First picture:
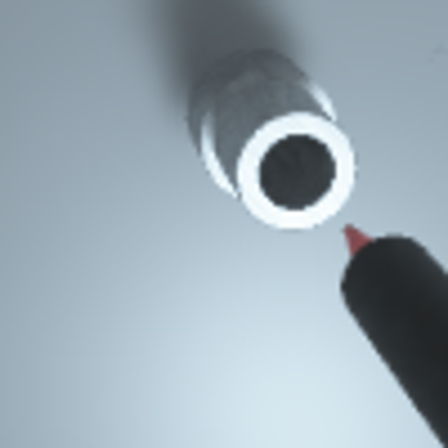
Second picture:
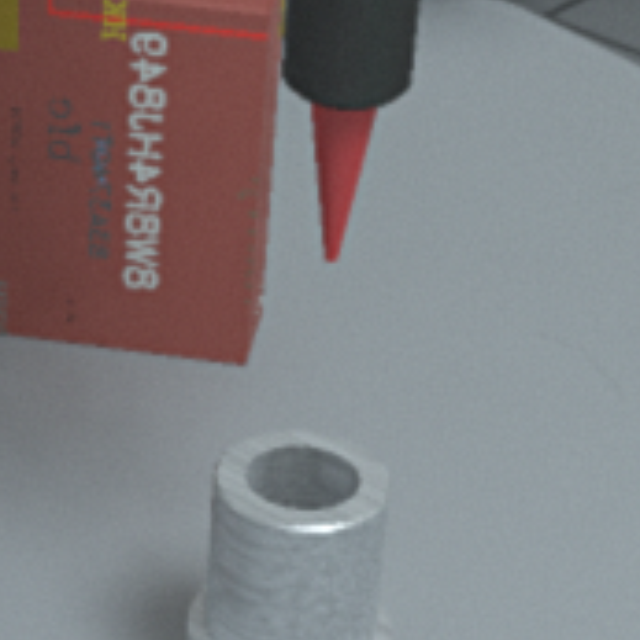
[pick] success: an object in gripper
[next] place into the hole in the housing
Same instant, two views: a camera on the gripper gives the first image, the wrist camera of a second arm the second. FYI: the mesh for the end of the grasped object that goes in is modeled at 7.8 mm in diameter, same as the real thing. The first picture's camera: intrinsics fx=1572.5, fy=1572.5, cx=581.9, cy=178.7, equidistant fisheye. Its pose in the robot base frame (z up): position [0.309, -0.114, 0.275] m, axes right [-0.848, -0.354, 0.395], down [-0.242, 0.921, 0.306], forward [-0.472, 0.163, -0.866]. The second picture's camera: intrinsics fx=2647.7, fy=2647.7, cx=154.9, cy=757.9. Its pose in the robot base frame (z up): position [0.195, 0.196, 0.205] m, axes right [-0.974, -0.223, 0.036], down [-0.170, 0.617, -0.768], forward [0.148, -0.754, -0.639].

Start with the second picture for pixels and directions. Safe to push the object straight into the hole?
Yes. It's lined up and straight, so push it straight in.
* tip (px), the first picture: (348, 229)
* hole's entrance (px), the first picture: (297, 172)
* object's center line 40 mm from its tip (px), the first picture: (432, 337)
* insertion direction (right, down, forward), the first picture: [-0.39, -0.31, 0.87]
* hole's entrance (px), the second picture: (302, 477)
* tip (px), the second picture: (330, 258)
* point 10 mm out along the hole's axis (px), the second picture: (309, 403)
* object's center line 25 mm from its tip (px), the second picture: (349, 41)
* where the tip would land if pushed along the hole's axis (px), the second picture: (311, 477)
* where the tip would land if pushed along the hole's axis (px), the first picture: (303, 171)
